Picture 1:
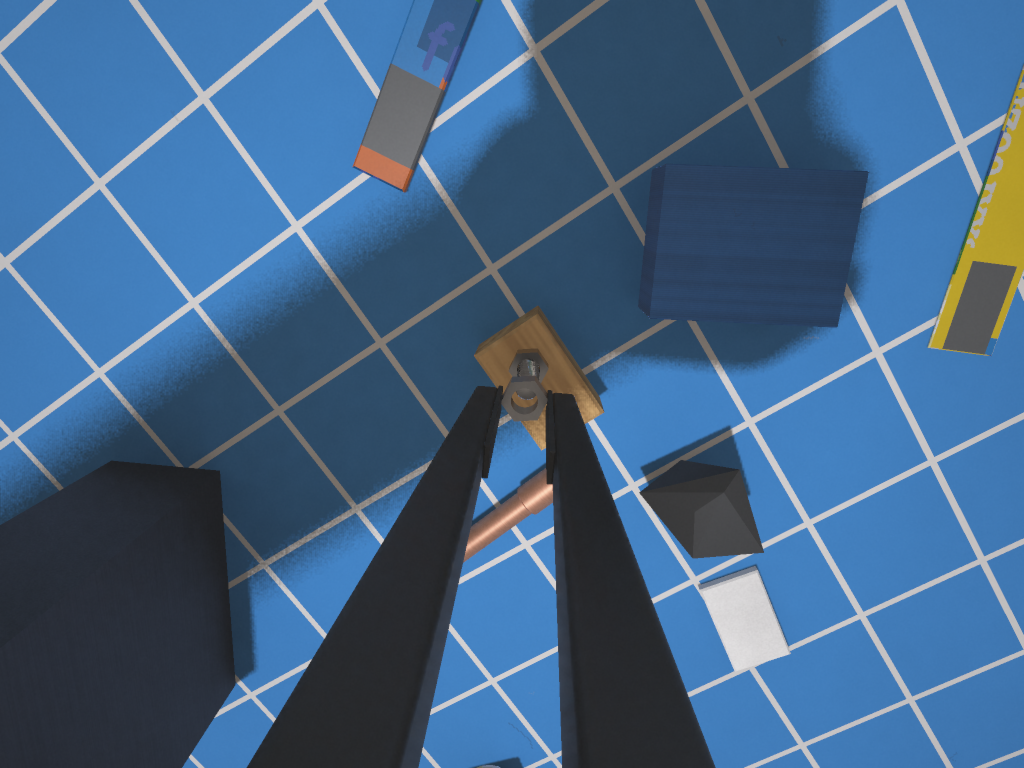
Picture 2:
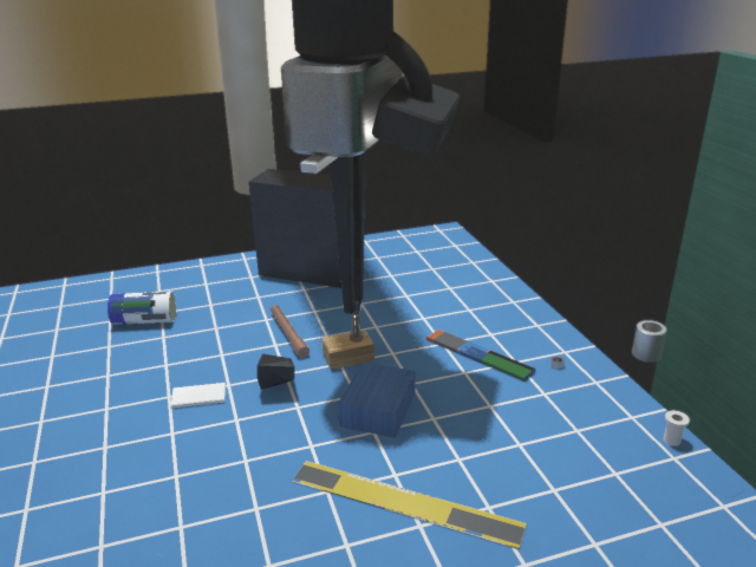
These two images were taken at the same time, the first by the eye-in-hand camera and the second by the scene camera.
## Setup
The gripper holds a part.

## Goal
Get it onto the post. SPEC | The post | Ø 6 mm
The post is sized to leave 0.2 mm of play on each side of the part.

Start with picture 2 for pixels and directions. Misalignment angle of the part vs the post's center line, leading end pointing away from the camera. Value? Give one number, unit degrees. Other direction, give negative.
0
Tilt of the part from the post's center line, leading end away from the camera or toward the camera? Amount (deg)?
0°
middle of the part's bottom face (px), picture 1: [524, 394]
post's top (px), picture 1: [527, 388]
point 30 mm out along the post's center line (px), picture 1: [523, 433]
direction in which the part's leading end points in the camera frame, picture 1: [0.05, -0.28, 0.96]
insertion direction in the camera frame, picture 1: [0.05, -0.28, 0.96]
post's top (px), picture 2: [355, 312]
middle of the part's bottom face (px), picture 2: [355, 308]
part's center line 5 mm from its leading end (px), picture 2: [354, 302]
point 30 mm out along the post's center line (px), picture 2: [354, 277]
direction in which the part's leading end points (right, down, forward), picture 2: [0.02, 0.89, 0.46]
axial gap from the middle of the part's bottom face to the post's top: 3 mm
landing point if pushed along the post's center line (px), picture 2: [355, 312]
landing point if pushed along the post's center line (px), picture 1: [525, 390]
